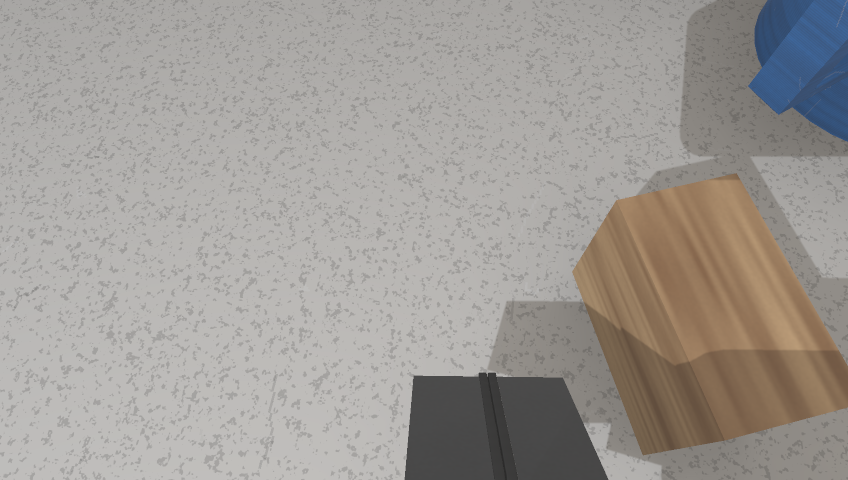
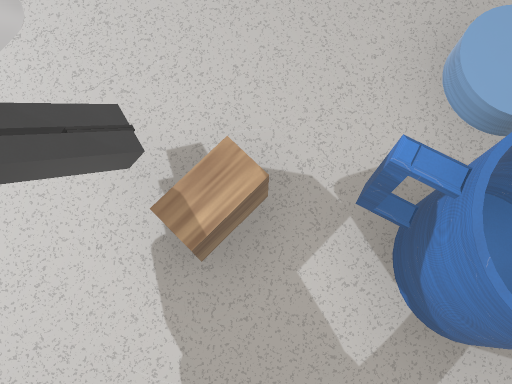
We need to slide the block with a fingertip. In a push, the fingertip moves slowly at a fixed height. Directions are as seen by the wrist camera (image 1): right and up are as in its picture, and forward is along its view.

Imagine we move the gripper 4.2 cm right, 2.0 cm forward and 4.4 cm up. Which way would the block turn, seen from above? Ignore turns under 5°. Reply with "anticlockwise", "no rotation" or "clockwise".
clockwise

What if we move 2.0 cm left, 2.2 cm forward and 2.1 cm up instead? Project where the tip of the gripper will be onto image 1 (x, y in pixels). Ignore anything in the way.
(392, 287)

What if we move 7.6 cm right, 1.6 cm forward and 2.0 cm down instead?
(807, 469)

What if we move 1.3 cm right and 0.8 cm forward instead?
(541, 393)

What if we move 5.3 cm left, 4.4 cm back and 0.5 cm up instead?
(81, 479)

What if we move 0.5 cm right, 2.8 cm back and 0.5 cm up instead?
(545, 428)

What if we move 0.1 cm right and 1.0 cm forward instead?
(486, 391)
